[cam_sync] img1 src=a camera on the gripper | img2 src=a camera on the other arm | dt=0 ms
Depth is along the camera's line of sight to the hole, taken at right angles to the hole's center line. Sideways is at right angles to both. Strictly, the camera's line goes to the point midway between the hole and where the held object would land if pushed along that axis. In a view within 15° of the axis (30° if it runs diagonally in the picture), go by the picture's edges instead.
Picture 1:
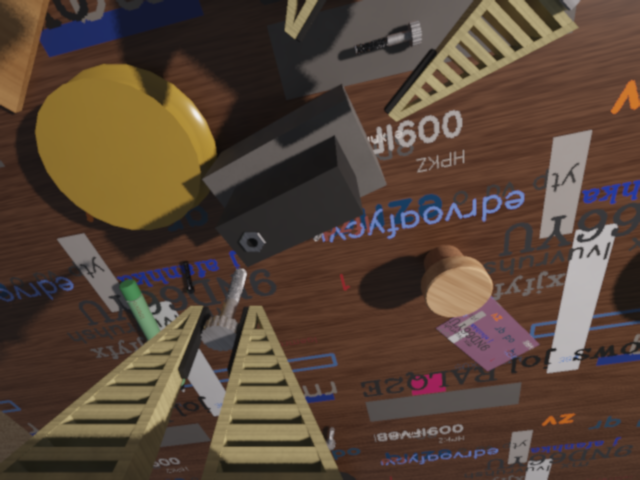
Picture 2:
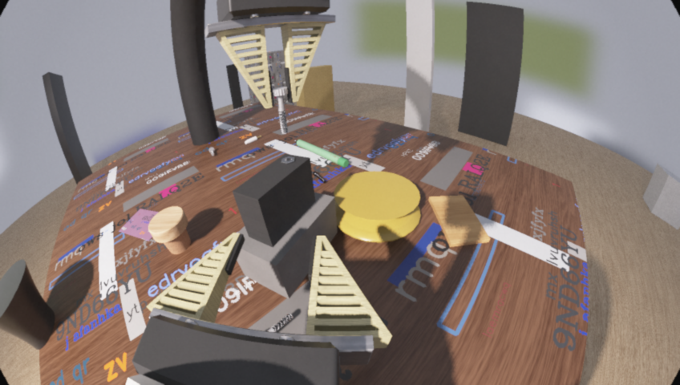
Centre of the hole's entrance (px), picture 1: (252, 242)
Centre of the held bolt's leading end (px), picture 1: (240, 273)
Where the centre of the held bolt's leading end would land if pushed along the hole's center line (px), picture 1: (249, 242)
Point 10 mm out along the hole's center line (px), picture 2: (286, 147)
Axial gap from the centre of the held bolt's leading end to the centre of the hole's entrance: 21.9 mm
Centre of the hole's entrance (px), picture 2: (287, 159)
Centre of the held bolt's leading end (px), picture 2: (284, 132)
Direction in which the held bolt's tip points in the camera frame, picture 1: [0.00, -0.55, 0.84]
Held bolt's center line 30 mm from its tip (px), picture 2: (279, 93)
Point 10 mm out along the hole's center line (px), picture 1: (248, 255)
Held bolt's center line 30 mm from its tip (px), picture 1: (222, 330)
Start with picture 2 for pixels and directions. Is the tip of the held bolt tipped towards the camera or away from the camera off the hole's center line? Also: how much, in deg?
0°
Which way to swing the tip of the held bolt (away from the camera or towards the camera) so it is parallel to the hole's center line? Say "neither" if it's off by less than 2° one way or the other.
neither
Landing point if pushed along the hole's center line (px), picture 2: (289, 159)
